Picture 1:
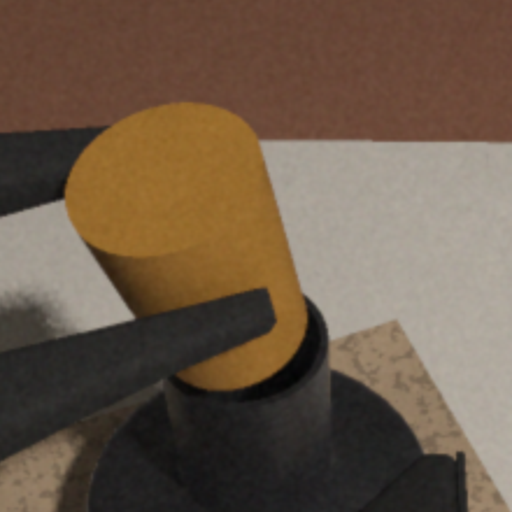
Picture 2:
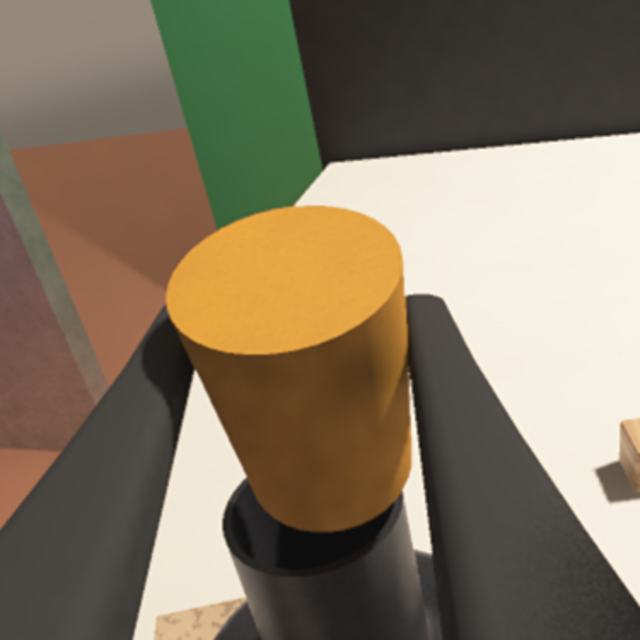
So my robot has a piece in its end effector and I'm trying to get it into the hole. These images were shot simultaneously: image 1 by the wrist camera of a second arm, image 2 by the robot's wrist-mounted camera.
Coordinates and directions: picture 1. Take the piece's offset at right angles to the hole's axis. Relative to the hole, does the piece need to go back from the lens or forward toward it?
Back from the lens, 5.5 mm.

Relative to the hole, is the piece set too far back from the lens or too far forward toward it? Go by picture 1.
Too far forward toward the lens, 5.5 mm.

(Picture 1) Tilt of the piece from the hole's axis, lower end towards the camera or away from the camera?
Away

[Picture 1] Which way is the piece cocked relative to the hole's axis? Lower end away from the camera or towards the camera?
Away

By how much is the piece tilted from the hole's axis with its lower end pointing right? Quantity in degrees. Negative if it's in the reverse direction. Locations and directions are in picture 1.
11

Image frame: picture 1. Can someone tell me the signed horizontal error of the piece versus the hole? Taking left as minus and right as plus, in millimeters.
-1.4 mm

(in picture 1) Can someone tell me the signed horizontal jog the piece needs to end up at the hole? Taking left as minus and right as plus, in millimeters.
+1.4 mm
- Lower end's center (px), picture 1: [233, 326]
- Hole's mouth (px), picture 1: [242, 340]
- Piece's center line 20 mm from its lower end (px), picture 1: [199, 253]
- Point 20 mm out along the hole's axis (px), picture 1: [233, 263]
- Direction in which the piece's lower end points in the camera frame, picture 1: [0.15, 0.51, 0.85]
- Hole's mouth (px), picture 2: [311, 503]
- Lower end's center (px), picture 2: [330, 461]
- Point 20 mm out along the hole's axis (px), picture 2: [285, 410]
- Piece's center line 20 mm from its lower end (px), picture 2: [308, 372]
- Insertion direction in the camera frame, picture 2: [0.19, 0.83, 0.52]
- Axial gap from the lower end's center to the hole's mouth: 10.3 mm
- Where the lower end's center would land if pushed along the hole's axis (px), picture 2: [342, 508]
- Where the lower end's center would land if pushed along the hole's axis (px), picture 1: [238, 364]
